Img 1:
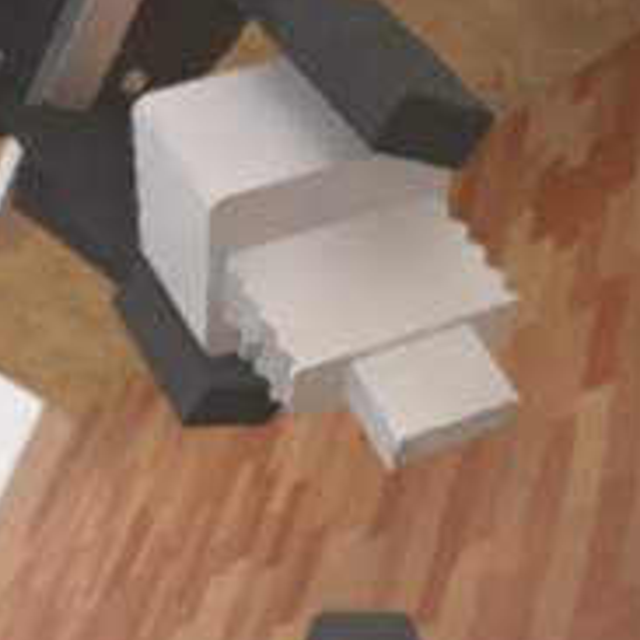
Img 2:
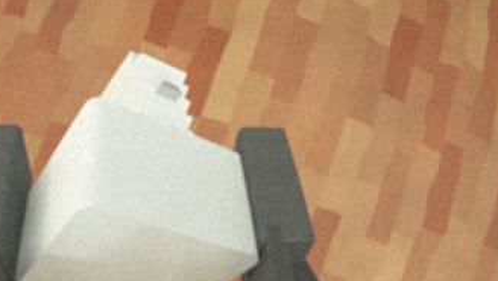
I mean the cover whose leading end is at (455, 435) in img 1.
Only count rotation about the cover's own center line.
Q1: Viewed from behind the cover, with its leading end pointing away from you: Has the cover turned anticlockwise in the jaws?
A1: No
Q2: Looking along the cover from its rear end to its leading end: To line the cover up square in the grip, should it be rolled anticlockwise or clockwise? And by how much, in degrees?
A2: Anticlockwise, 28°
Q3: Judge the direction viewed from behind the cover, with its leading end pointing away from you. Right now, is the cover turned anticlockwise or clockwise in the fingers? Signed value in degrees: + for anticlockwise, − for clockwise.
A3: -28
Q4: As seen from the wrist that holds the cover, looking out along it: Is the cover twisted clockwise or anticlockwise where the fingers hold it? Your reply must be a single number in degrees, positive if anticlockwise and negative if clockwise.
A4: -28
